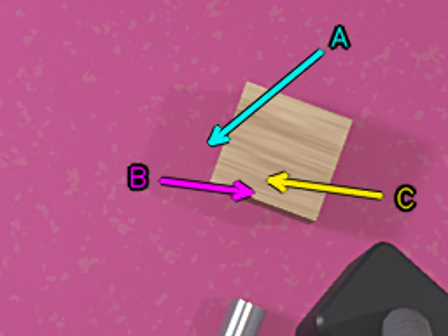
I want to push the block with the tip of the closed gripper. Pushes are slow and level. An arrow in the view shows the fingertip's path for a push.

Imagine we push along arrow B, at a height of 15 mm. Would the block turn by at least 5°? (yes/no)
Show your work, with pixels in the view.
The push goes from (162, 180) to (249, 192).
In the view, it goes mostly right.
The center of mass is at (278, 154).
The push's line passes below the center of mass.
Pushing right, below the center of mass, turns it counterclockwise.
Answer: yes
